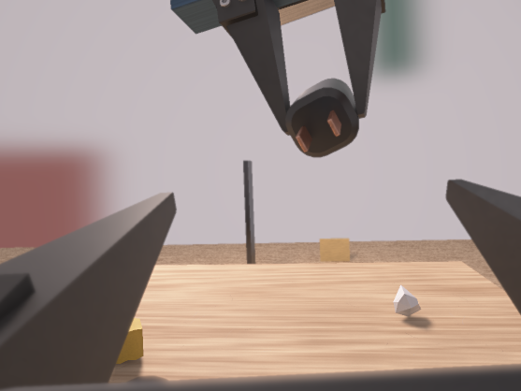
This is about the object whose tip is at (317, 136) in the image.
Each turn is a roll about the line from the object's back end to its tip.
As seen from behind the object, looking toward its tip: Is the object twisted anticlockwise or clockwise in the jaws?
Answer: Clockwise

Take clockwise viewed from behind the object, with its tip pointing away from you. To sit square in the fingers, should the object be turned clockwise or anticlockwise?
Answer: Anticlockwise

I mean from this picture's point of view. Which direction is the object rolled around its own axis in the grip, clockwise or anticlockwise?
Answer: Anticlockwise
